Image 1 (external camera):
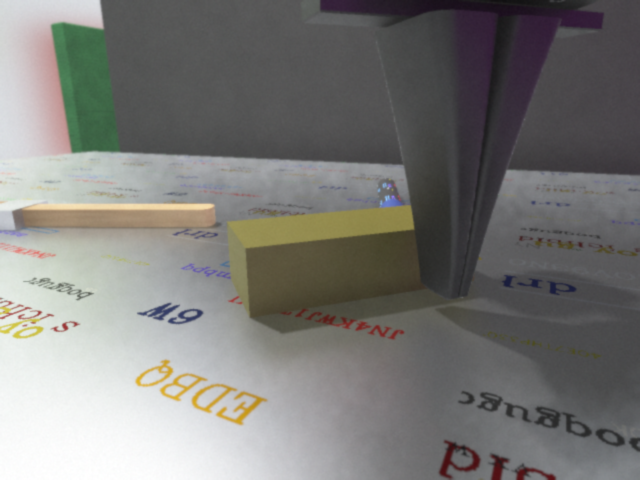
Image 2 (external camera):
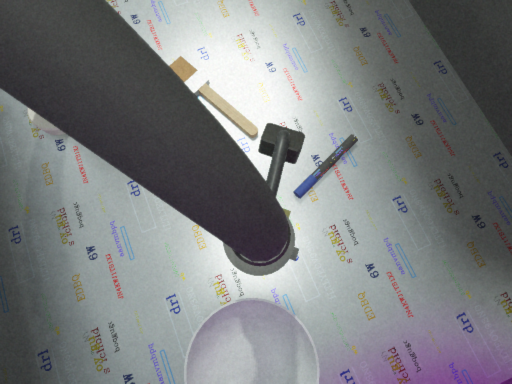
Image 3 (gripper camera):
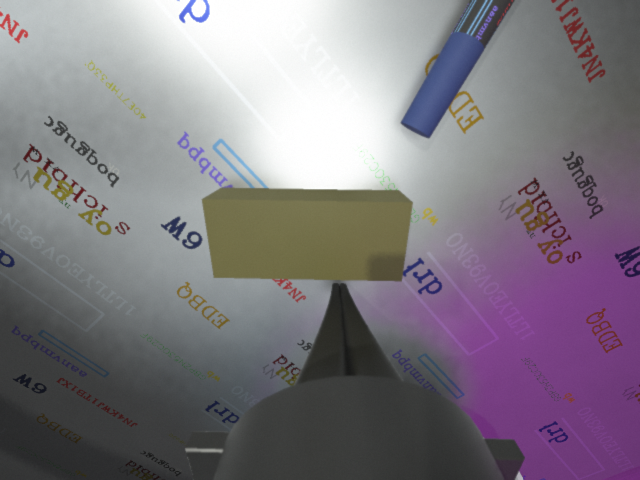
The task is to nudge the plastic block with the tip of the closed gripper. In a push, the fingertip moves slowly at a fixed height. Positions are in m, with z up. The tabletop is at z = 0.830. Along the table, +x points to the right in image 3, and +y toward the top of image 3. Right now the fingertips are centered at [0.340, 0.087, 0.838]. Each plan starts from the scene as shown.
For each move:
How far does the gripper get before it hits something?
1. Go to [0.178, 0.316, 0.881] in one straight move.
About 0.013 m
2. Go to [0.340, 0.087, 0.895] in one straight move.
All the way
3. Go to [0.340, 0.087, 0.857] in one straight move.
All the way
